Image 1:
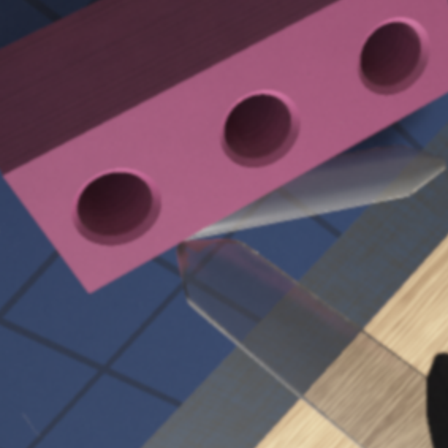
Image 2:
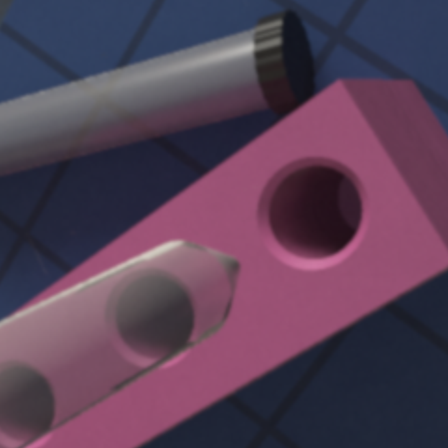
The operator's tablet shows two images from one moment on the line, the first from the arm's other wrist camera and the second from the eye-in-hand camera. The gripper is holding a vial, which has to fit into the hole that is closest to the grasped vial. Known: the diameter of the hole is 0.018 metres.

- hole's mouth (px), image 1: [117, 207]
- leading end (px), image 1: [185, 248]
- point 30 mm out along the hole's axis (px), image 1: [159, 275]
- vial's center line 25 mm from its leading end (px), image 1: [244, 295]
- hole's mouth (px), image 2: [311, 213]
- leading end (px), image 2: [229, 267]
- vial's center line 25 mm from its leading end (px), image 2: [155, 307]
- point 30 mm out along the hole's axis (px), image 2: [257, 228]
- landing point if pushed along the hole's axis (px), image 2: [285, 249]
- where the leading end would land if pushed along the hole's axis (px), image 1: [141, 182]
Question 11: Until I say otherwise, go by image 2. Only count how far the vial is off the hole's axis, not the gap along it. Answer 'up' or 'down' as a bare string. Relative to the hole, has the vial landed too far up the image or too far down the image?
down
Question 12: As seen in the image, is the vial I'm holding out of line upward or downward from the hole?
downward
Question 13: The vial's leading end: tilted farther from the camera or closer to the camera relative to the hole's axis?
closer
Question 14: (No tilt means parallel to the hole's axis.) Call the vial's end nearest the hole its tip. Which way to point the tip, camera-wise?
Away from the camera.
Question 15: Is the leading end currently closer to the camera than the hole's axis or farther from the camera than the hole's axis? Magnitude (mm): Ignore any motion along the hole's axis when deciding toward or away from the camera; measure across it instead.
6.6 mm farther
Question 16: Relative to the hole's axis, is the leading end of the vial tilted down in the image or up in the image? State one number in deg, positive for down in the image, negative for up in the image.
-6
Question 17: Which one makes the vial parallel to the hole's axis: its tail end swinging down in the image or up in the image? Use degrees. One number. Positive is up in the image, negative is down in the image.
6
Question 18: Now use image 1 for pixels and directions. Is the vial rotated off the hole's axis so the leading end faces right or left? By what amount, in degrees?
11 degrees left
